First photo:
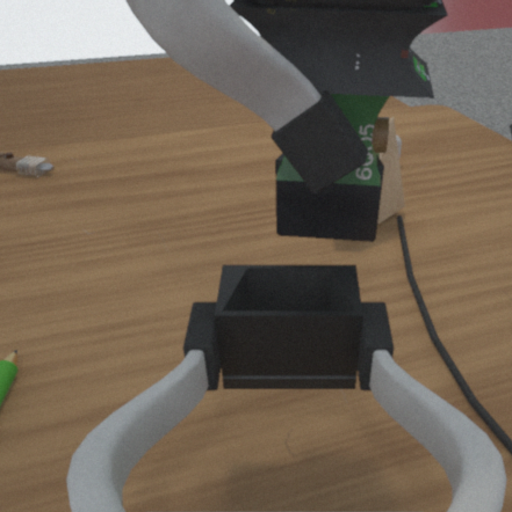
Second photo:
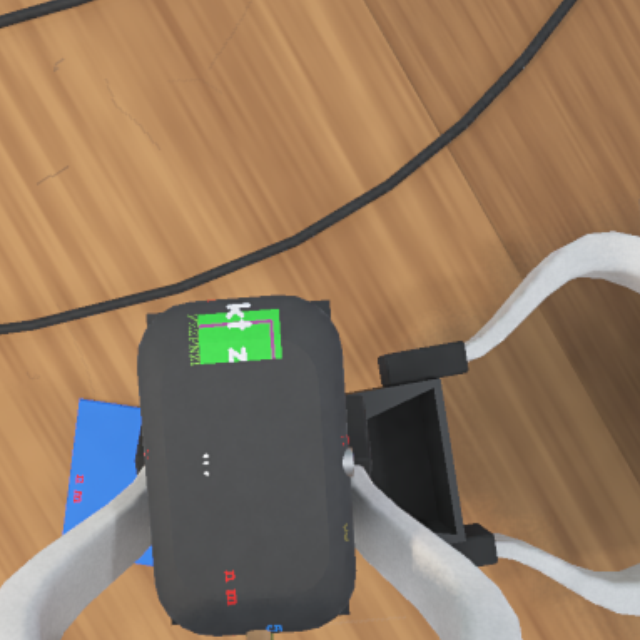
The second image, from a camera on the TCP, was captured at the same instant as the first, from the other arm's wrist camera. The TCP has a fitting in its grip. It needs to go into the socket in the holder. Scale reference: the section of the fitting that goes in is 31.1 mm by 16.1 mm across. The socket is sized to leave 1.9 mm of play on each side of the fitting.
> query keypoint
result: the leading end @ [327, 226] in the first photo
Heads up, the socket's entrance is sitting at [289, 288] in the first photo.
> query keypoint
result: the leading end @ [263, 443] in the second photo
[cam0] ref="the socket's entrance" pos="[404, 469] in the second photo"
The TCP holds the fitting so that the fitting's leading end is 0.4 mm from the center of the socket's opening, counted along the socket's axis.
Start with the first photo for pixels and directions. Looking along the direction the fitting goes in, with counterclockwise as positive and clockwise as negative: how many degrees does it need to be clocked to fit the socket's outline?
6°

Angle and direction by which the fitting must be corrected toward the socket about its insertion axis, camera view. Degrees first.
6° counterclockwise

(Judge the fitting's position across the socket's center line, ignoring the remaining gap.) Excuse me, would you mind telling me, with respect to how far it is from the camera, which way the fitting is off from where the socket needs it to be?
Too far from the camera

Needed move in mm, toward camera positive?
33 mm

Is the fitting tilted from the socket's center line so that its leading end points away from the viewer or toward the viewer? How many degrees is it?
toward, 1 degree

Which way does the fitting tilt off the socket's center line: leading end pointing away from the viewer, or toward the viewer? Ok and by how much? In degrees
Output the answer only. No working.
toward, 1 degree

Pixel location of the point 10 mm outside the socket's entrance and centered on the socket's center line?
[288, 259]

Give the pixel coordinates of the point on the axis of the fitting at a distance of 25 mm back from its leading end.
[331, 152]

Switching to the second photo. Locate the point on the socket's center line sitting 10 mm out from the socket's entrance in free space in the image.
[411, 473]

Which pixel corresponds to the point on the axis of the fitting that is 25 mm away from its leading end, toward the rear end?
[258, 449]

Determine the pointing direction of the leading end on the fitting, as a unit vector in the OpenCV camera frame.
[0.04, -0.09, 1.00]

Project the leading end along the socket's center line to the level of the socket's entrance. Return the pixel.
[263, 443]

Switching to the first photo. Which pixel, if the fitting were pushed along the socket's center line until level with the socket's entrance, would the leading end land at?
[327, 227]

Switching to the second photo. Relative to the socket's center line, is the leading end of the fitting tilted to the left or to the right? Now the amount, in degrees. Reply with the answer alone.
right, 1 degree
